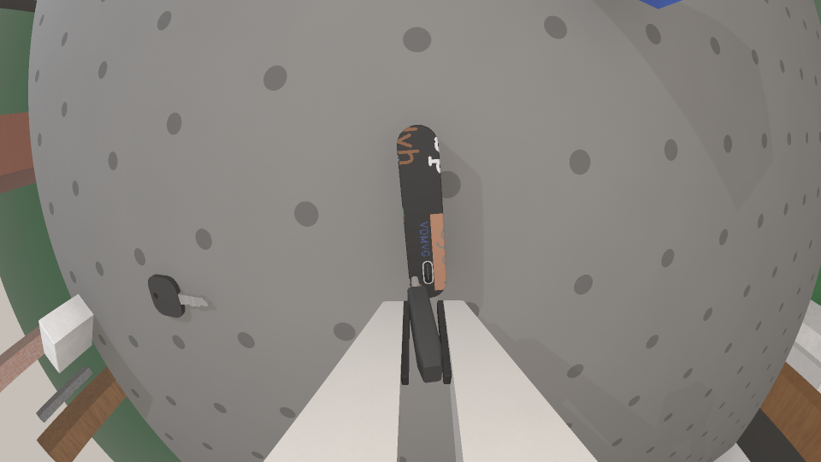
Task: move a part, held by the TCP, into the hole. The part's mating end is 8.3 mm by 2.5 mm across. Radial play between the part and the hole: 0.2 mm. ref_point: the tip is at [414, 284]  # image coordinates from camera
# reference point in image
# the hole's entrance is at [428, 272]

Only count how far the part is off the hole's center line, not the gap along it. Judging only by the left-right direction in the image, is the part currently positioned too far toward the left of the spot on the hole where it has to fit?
Yes

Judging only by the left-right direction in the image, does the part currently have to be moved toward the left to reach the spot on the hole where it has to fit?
No

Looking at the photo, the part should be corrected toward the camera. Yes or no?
Yes

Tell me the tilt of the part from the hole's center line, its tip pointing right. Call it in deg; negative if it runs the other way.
-6

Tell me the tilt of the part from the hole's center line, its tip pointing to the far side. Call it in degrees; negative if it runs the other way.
-12

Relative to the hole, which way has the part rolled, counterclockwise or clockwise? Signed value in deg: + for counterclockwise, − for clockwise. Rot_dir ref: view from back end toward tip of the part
-4
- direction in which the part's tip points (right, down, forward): [-0.11, -0.48, 0.87]
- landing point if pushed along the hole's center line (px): [414, 281]
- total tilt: 14°
